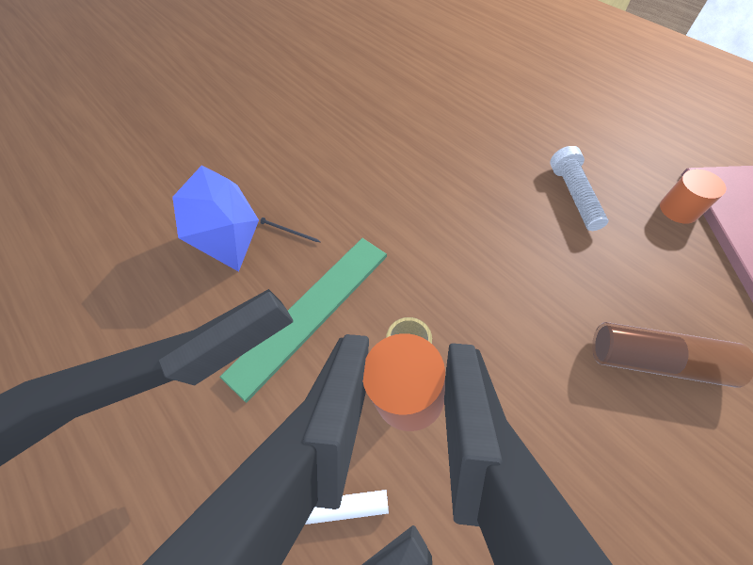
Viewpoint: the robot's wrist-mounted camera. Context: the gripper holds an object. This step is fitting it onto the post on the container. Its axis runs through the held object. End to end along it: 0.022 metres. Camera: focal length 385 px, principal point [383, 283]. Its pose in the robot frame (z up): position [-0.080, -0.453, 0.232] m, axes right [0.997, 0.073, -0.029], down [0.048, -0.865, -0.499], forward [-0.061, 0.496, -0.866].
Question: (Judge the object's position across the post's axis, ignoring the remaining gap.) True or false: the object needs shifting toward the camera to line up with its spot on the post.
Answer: False

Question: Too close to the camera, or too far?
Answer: Too close.

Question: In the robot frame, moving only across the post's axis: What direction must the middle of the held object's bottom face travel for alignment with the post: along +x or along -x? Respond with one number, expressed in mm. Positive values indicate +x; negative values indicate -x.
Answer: -0.8

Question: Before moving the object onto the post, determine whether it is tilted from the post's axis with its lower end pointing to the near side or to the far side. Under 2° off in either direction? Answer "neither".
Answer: neither

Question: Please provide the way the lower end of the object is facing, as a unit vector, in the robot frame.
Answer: [0.11, -0.02, -0.99]

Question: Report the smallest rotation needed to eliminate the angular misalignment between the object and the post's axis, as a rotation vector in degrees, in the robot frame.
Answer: [1, 6, 0]

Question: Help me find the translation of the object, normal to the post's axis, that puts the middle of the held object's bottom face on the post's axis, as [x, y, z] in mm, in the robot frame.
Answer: [-0.8, 24.2, 0.0]

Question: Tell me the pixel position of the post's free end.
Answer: [409, 337]

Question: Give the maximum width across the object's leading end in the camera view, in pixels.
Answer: 71 px

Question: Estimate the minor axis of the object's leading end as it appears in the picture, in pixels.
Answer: 70 px

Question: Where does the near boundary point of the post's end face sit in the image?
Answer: [407, 359]

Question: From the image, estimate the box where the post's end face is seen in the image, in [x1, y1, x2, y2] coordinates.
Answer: [386, 316, 432, 360]

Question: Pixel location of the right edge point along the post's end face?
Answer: [432, 340]

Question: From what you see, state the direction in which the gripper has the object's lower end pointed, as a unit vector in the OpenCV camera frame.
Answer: [0.14, 0.52, 0.85]

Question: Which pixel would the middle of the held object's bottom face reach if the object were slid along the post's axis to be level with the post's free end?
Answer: [408, 403]
